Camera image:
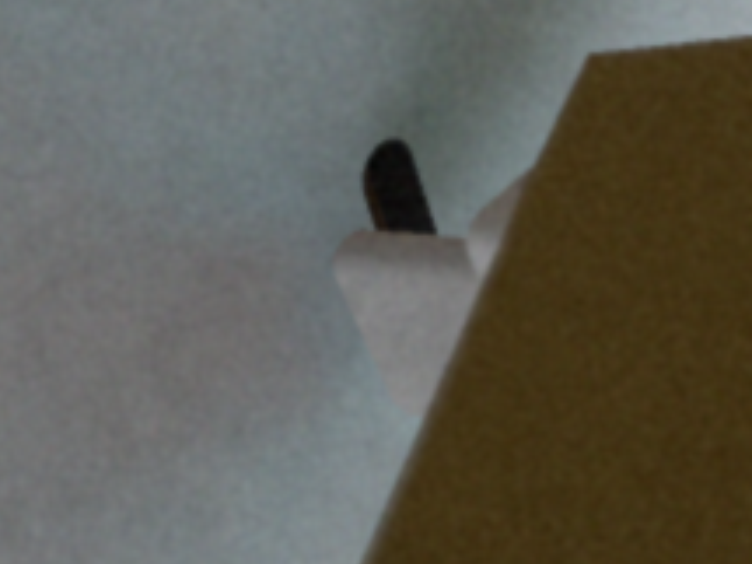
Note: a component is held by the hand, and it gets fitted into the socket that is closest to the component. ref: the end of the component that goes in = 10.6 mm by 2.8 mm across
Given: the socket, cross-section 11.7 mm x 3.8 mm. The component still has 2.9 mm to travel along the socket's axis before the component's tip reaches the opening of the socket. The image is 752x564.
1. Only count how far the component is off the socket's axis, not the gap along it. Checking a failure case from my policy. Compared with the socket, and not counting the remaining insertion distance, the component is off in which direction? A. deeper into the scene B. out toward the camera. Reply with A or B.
B
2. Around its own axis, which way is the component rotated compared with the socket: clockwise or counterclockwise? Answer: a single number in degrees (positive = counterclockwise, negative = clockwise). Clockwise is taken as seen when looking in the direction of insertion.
-1
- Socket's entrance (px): (408, 235)
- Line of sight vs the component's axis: 40 degrees
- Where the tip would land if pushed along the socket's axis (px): (339, 311)
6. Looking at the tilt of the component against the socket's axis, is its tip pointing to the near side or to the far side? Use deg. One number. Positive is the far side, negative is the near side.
9
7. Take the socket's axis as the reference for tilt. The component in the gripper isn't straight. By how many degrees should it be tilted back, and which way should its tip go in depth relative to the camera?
9°, tip toward the camera
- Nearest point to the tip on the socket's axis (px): (450, 244)
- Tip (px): (382, 323)
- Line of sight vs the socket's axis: 49 degrees
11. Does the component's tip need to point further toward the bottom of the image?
No
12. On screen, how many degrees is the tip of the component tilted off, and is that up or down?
5°, down
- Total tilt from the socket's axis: 10 degrees
